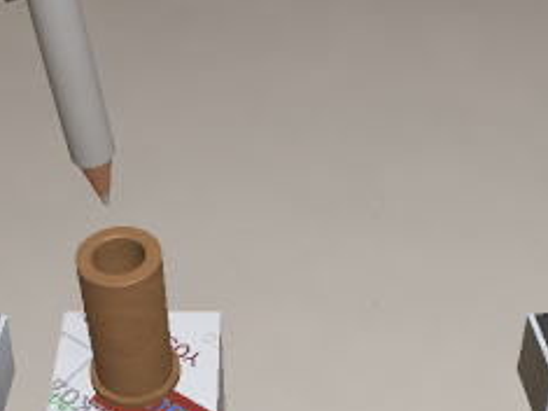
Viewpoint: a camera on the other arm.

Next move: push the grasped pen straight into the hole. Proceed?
Not yet. Tilt the grasped pen's upper end 5.4° right and 2.1° away from the camera, pivoting on its bottom. Then push it straight in.
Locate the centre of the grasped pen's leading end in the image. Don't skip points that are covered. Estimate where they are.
(106, 204)
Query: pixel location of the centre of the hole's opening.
(118, 254)
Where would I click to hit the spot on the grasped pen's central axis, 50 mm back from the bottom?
(62, 36)
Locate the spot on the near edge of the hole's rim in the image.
(120, 273)
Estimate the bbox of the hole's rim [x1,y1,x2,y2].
[91, 236, 144, 273]
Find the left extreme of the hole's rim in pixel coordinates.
(91, 258)
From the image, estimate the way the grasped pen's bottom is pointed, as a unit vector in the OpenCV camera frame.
[0.11, 0.69, 0.71]
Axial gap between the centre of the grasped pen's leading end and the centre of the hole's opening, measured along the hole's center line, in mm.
16.5 mm
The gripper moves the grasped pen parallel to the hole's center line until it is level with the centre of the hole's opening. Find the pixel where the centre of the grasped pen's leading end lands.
(113, 253)
